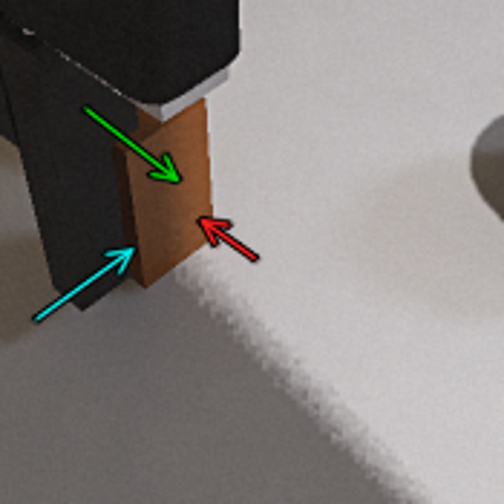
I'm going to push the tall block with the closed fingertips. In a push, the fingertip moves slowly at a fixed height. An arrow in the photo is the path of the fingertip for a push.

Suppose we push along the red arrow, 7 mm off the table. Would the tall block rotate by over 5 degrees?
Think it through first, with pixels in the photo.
The push goes from (254, 258) to (202, 221).
In the photo, it goes mostly left.
The center of mass is at (157, 187). Projected to the push's height, it's at (163, 238).
The push's line passes above the center of mass.
Pushing left, above the center of mass, turns it counterclockwise.
Answer: Yes
